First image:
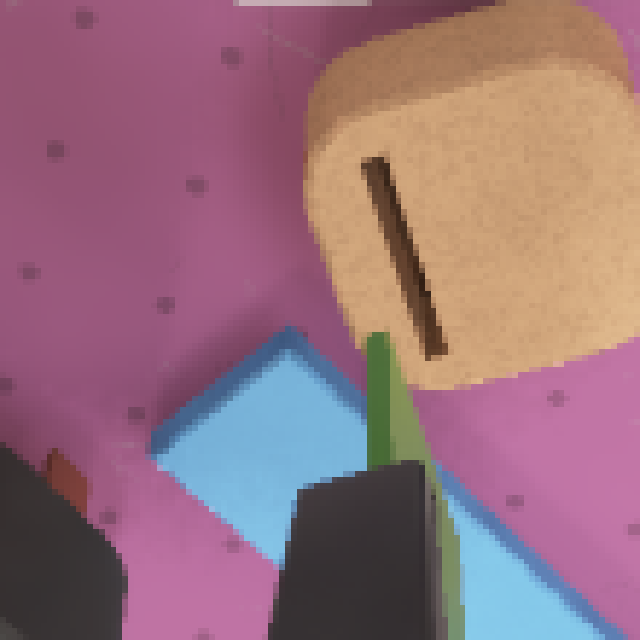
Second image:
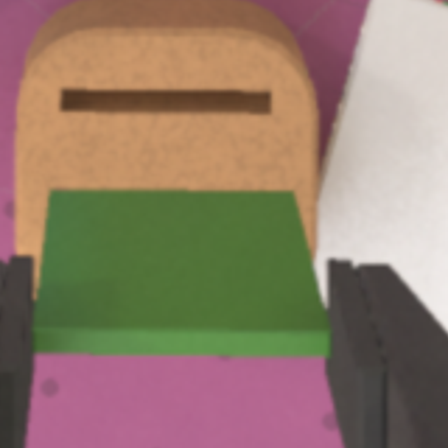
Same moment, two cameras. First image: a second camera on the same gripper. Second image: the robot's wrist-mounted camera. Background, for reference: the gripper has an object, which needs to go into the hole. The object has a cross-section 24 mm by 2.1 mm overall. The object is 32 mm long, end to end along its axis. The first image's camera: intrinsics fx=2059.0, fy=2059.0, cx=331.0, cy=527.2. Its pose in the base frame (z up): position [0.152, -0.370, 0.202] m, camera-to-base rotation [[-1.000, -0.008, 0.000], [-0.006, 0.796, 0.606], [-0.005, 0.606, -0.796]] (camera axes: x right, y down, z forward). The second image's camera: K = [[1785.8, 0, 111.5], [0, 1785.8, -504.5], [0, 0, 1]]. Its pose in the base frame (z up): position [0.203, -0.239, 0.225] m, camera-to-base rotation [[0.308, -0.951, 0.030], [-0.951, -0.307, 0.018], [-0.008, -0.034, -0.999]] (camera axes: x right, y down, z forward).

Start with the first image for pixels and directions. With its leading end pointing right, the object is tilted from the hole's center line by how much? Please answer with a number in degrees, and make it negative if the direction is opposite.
0

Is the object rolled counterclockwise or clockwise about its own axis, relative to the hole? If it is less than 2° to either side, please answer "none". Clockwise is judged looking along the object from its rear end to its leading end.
none

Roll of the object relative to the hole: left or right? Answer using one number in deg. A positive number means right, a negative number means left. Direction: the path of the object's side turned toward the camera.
0

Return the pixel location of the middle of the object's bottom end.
(413, 438)

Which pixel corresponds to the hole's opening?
(406, 260)

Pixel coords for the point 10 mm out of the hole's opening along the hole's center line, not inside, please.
(408, 311)

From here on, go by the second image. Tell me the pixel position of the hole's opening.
(165, 101)

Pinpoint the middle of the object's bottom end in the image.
(171, 199)

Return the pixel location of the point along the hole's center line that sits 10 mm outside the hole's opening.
(167, 129)

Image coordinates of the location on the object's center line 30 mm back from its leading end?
(181, 332)

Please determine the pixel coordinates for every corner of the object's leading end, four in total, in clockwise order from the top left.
(49, 187), (294, 189), (294, 211), (49, 209)

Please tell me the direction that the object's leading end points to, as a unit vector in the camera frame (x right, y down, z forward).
[0.01, 0.03, 1.00]

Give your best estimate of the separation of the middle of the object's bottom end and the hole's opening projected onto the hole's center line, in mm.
31.9 mm

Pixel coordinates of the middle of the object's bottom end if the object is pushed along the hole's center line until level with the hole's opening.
(164, 100)

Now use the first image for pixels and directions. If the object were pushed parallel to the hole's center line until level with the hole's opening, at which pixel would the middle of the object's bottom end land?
(405, 262)

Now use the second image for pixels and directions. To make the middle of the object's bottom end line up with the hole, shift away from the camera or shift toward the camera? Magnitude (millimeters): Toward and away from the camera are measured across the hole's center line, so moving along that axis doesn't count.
Away, 0.1 mm
